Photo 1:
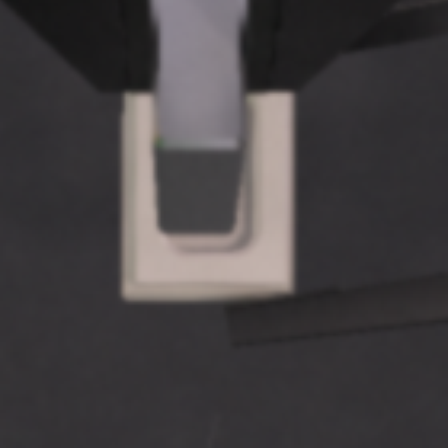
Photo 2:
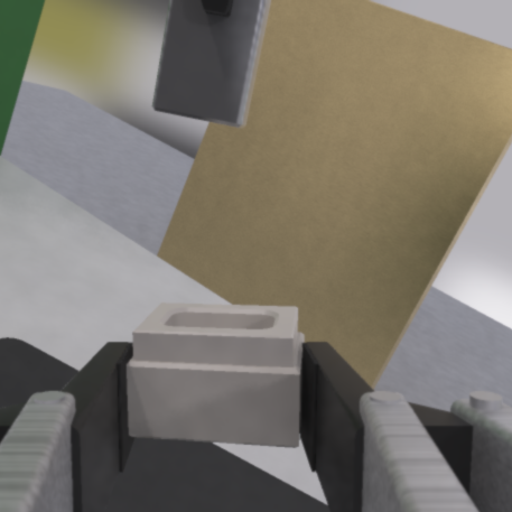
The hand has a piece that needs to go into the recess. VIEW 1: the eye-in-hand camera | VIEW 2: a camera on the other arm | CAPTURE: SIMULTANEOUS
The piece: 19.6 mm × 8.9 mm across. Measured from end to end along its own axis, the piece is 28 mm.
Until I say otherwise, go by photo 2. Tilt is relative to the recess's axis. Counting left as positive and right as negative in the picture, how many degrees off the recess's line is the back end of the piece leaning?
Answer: -12.0°

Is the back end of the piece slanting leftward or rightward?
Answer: It slants rightward.

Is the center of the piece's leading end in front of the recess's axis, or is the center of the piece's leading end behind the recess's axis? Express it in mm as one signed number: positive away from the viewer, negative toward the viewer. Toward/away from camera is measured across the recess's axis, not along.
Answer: 4

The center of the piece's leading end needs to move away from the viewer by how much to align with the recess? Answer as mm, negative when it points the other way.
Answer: -4

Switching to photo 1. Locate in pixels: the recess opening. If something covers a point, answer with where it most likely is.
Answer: (210, 169)

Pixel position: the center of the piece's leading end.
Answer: (196, 154)

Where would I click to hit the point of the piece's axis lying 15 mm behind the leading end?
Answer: (197, 101)

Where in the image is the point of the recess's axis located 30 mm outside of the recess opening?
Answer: (220, 134)

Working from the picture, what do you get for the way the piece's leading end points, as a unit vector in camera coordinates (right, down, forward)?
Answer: [0.00, 0.21, 0.98]

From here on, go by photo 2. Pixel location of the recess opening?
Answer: (220, 317)

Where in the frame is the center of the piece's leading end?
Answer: (199, 119)

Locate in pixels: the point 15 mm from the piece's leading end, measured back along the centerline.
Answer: (212, 47)

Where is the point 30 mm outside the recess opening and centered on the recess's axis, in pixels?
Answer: (217, 182)

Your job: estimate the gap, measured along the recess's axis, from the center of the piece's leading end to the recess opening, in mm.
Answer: 43

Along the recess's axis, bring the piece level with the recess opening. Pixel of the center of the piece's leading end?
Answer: (203, 312)

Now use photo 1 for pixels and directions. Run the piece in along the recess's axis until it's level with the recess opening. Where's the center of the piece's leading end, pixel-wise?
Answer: (188, 200)
